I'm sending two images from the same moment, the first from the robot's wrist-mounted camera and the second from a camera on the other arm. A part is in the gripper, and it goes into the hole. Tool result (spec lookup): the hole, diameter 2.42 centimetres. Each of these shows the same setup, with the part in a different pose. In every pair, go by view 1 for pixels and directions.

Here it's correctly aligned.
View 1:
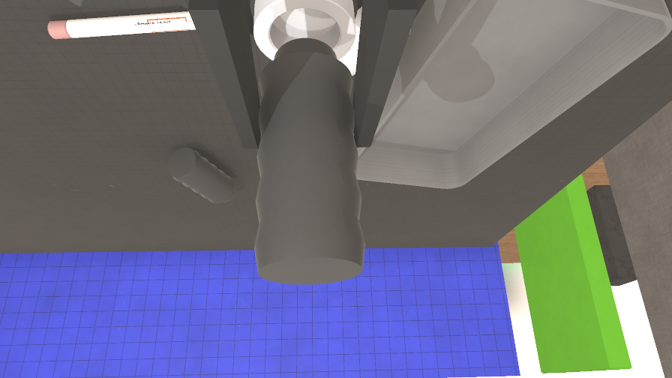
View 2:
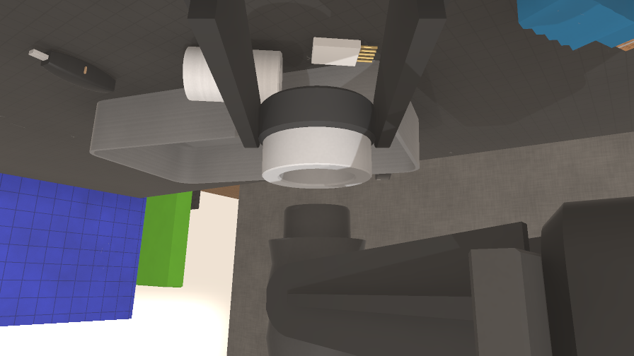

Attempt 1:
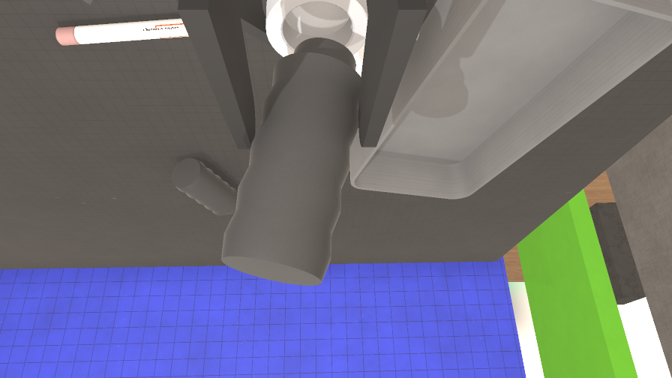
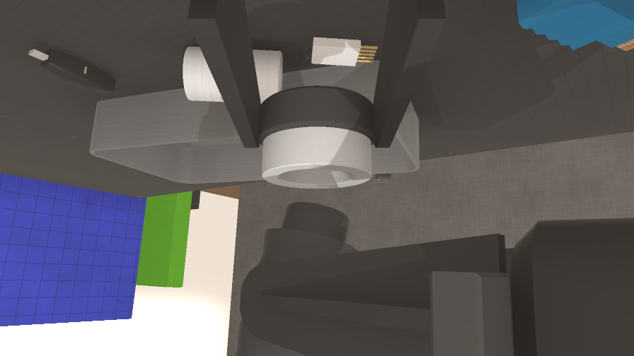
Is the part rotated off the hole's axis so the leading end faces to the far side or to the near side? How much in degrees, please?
5 degrees to the near side
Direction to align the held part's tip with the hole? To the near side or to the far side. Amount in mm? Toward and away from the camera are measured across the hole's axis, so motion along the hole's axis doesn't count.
1.3 mm to the near side

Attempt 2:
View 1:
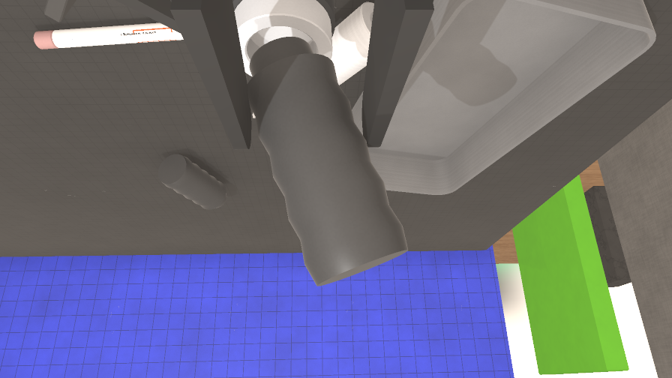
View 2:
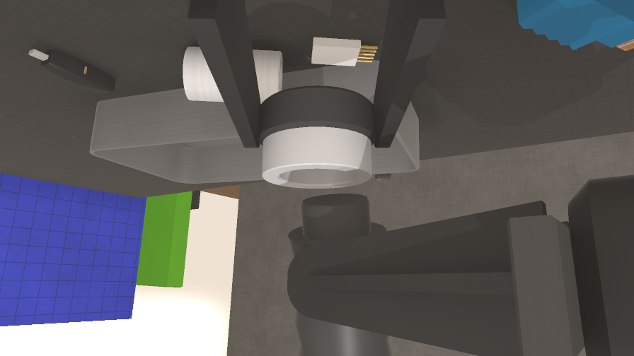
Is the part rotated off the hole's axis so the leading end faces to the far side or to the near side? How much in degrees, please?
7 degrees to the near side
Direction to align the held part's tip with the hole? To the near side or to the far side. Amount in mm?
6.9 mm to the far side

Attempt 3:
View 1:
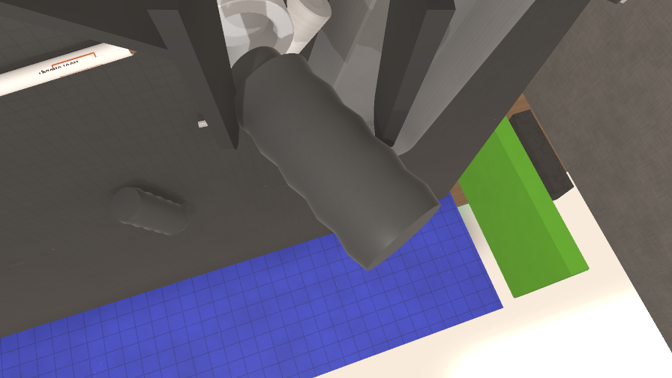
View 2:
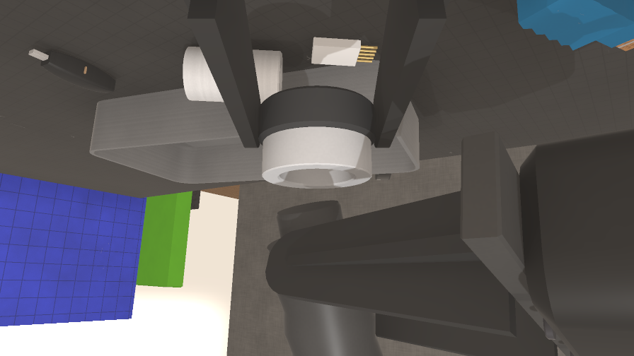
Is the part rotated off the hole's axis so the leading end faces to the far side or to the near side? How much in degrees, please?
3 degrees to the near side
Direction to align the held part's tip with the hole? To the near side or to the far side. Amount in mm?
3.7 mm to the near side
